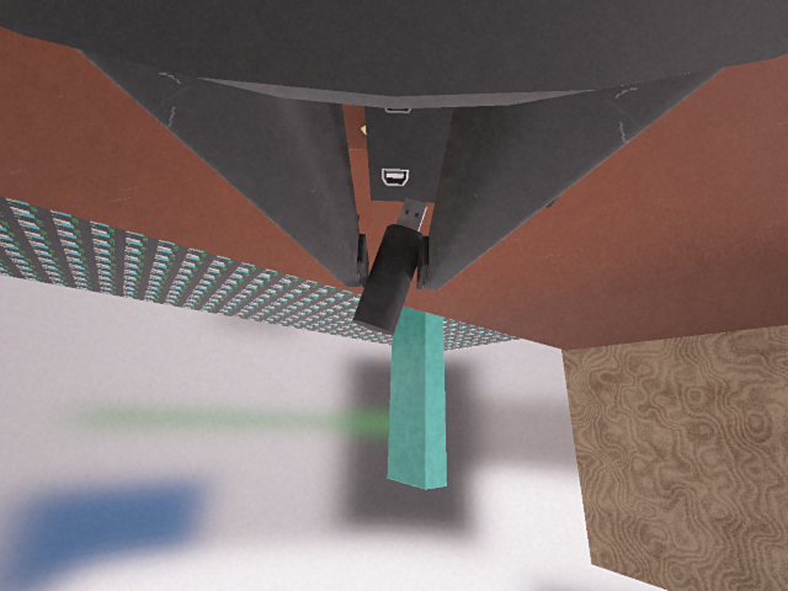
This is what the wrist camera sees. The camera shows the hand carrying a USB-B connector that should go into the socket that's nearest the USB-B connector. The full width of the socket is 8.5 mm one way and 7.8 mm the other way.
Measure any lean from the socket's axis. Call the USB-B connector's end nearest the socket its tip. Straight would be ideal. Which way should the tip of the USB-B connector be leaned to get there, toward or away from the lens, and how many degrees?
Away from the lens, 5°
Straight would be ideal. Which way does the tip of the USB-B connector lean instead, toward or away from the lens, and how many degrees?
Toward the lens, 5°
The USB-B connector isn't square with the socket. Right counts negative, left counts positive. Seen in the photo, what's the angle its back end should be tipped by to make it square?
-17°
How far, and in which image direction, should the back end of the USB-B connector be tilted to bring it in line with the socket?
17° to the right
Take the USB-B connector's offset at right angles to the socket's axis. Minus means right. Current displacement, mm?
-8 mm
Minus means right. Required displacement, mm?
8 mm
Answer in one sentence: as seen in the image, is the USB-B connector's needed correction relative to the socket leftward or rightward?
Its needed correction is leftward.
